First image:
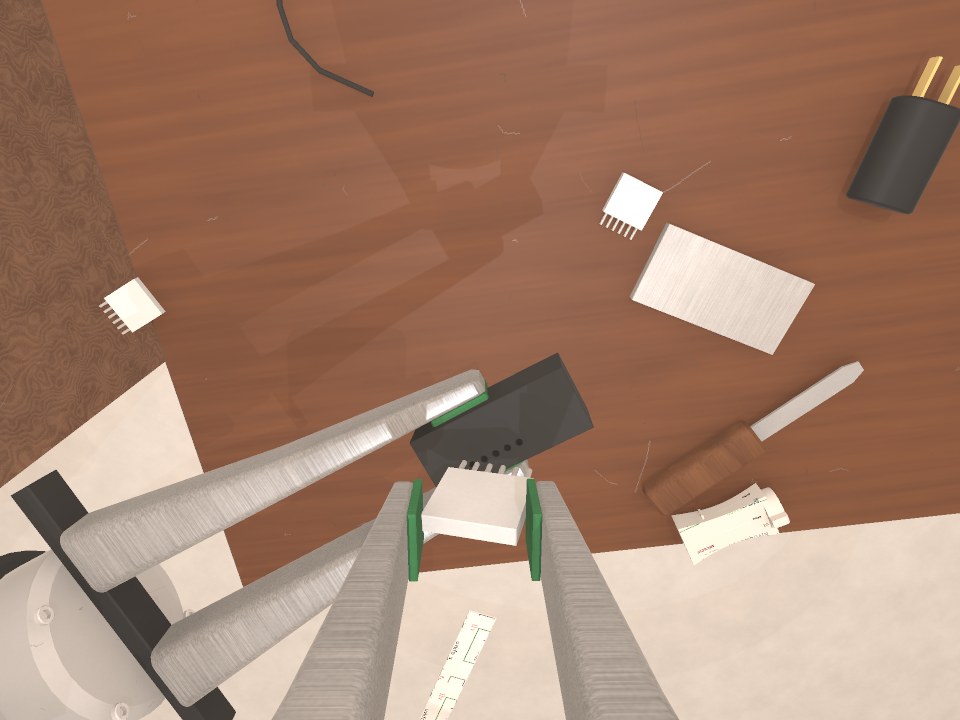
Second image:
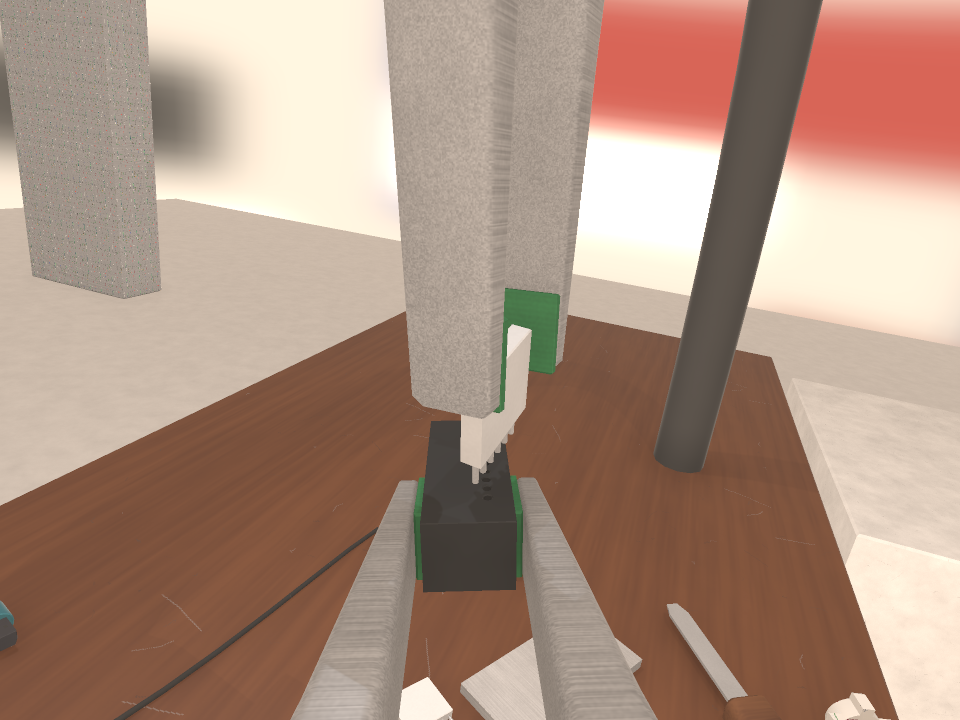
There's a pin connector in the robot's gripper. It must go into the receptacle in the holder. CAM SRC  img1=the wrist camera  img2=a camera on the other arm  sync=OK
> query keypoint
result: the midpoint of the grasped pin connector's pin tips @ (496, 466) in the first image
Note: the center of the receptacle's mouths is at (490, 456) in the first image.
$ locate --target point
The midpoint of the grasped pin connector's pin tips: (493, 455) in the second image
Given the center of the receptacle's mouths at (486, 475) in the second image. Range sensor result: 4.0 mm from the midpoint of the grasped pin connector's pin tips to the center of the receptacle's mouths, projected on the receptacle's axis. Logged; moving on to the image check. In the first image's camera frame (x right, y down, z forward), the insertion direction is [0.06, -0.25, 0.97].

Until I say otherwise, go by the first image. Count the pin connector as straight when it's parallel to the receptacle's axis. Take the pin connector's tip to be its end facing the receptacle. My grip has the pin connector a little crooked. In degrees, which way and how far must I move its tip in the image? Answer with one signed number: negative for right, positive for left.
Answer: 11°
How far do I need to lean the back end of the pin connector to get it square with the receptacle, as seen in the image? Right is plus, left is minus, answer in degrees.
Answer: 11°
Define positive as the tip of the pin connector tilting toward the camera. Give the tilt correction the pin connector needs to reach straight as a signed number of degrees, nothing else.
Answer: -9
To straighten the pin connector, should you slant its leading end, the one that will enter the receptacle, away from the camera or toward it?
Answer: away
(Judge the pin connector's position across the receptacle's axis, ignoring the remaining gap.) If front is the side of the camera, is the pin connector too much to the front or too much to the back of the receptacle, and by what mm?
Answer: Too much to the back, 0.8 mm.
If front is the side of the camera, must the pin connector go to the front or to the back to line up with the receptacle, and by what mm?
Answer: To the front, 0.8 mm.
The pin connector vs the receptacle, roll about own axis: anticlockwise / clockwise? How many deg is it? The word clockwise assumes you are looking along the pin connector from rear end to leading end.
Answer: Clockwise, 29°
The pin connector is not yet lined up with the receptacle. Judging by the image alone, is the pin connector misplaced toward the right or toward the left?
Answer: Toward the right
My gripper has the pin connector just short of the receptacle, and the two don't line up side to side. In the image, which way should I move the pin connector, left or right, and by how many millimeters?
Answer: Left, 2.0 mm
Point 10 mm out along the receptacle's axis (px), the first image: (488, 472)
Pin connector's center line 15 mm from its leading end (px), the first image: (481, 499)
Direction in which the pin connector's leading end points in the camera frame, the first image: [0.26, -0.37, 0.89]
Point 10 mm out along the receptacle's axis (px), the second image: (485, 433)
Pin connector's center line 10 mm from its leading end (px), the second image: (495, 420)
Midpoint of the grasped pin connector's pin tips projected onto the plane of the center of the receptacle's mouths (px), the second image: (493, 472)
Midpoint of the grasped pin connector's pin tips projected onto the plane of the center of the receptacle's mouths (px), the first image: (497, 460)
